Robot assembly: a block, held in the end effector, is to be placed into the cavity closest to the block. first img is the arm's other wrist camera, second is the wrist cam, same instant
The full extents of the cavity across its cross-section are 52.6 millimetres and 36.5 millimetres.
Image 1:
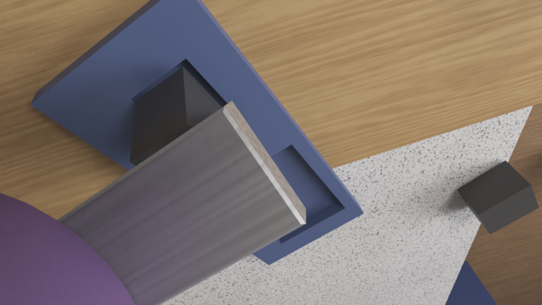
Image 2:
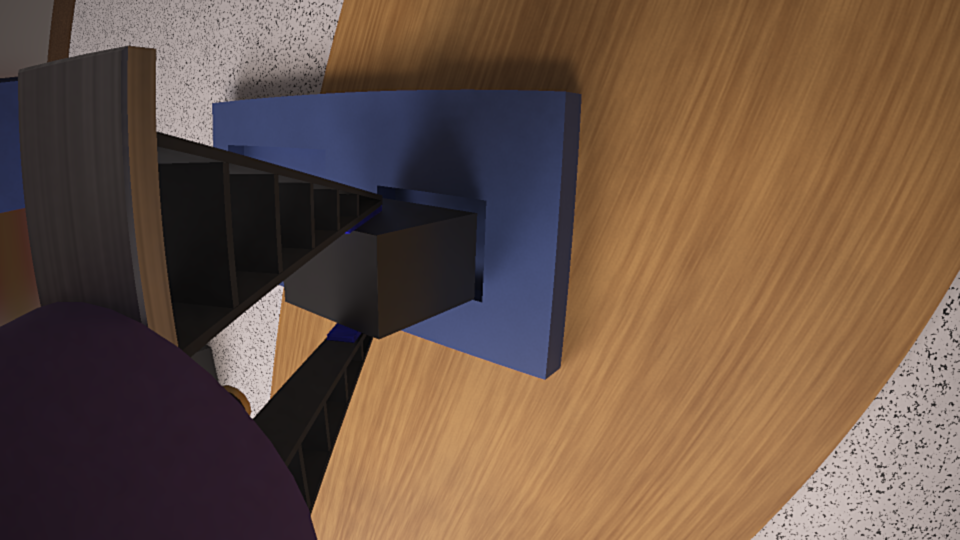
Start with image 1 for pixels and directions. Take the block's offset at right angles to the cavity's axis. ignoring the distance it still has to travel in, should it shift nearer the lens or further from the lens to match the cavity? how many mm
further from the lens, 3 mm

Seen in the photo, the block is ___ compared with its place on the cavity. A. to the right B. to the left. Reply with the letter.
B
